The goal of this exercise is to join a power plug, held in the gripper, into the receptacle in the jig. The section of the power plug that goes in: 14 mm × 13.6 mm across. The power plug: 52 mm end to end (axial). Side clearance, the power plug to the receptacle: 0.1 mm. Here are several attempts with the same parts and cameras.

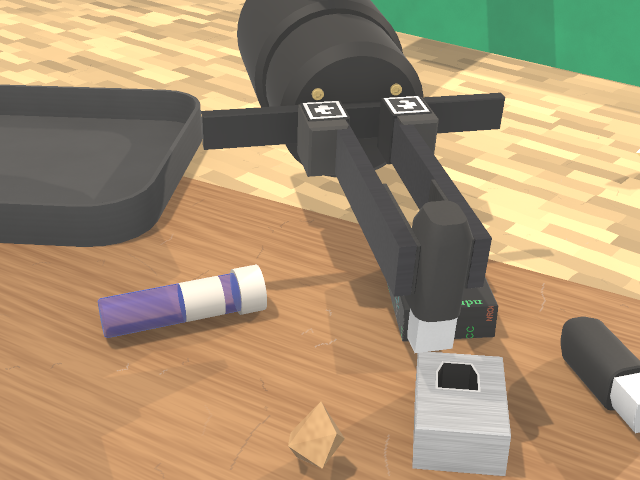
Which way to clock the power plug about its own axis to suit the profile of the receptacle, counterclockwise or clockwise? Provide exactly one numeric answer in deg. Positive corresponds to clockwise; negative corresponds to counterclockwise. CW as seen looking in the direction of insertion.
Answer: +20

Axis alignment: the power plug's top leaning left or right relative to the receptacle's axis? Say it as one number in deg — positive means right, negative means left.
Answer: +3

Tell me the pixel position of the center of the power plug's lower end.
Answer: (426,338)

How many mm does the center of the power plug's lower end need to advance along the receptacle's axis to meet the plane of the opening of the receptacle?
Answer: 15.3 mm

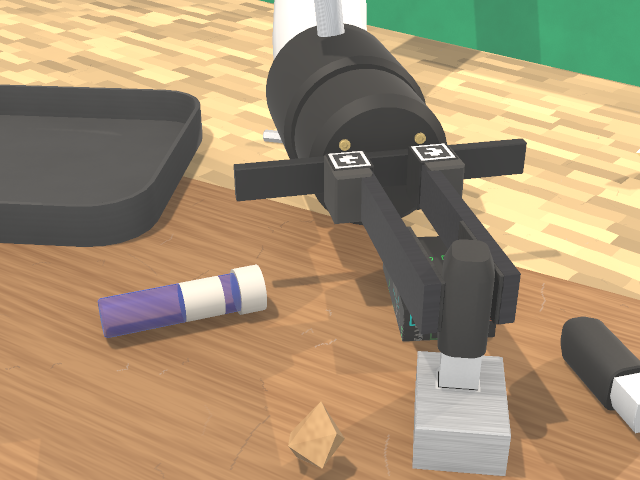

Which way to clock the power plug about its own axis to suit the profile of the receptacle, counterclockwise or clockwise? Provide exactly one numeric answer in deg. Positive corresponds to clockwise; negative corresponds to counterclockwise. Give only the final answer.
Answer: 0

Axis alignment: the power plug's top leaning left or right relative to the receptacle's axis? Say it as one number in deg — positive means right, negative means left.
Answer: 0

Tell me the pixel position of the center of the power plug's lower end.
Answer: (458,375)

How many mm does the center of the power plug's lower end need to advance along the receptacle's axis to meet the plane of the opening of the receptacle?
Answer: 0.2 mm

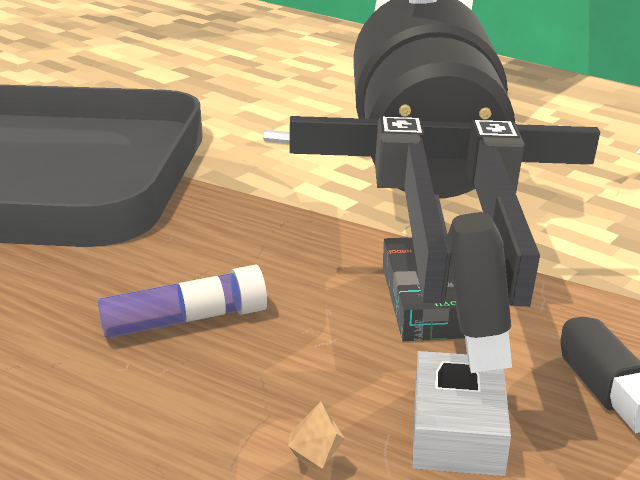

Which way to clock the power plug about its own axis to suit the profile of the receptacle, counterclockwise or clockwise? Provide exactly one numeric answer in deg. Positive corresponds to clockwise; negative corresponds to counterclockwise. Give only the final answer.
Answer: +6

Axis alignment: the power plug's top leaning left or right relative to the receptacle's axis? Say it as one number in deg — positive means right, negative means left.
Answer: -11

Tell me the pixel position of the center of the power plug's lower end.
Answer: (488,359)

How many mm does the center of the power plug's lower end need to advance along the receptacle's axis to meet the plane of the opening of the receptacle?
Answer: 13.7 mm

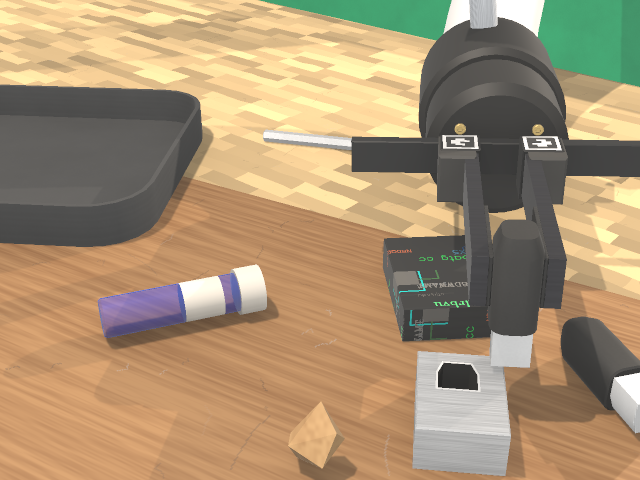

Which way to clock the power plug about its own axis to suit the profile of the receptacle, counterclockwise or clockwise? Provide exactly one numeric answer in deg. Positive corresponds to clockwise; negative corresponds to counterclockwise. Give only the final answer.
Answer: 0

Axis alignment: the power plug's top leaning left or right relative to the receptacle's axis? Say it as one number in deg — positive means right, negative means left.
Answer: -2

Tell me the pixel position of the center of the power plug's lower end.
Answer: (508,355)

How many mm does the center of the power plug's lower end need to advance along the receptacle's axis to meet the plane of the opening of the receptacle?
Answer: 3.2 mm

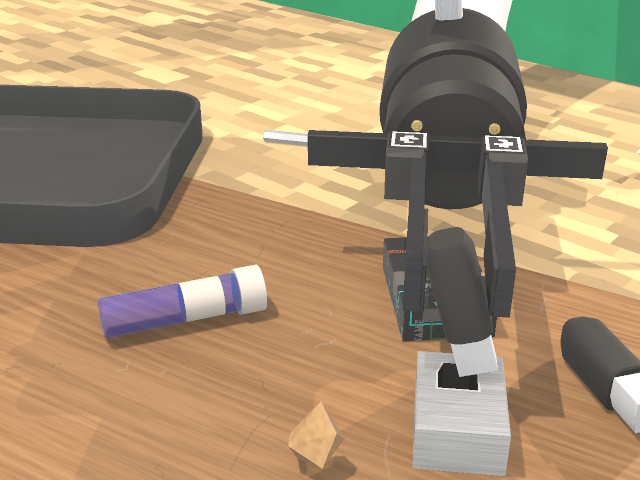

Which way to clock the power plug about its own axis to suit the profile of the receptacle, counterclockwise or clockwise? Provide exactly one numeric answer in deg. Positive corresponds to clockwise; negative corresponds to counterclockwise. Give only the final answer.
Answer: 0

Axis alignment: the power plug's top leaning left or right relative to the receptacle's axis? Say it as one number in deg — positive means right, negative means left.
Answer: -17

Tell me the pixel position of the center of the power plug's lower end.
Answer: (477,362)

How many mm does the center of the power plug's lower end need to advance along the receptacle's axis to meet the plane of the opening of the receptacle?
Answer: 2.1 mm

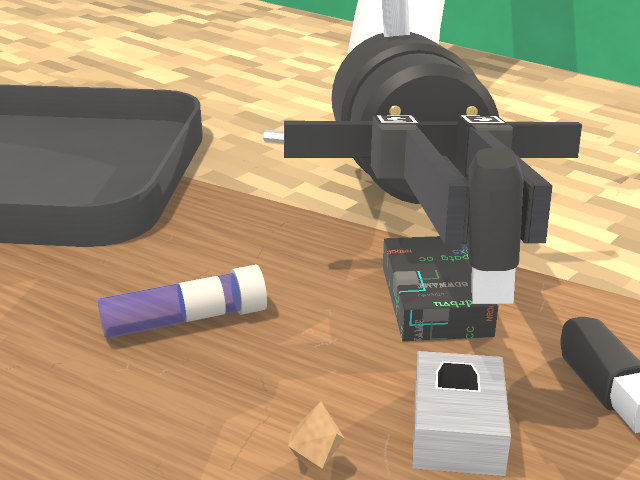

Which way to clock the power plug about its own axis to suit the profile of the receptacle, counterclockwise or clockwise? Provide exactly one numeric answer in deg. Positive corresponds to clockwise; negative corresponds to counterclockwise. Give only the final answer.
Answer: +1

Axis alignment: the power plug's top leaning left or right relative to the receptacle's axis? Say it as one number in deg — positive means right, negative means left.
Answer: -4

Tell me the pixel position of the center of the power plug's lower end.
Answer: (491,292)

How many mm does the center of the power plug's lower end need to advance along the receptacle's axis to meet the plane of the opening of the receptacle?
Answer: 30.8 mm

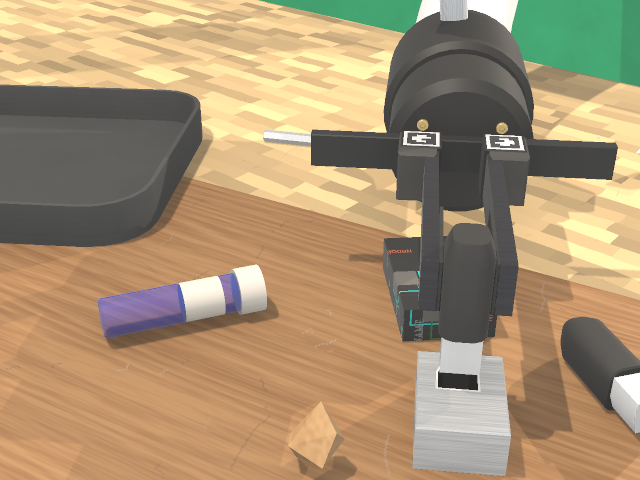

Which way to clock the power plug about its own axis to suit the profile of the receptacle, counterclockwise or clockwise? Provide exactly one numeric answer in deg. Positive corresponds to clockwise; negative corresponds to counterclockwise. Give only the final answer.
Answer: 0

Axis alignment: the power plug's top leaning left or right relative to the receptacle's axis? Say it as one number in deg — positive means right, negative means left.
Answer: 0

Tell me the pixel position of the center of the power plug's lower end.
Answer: (459,361)

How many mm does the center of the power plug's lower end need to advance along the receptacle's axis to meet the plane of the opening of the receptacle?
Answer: 6.4 mm

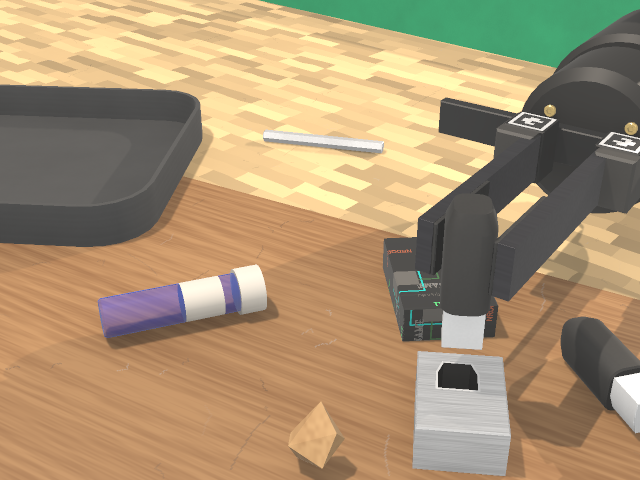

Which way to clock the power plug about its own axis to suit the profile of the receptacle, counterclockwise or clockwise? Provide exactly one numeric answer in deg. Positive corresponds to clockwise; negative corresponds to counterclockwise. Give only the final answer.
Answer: 0

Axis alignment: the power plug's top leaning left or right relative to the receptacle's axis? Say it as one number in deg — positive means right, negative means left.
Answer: 0

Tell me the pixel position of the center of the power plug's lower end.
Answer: (461,336)

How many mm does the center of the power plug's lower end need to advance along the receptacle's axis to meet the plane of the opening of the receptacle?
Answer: 17.3 mm
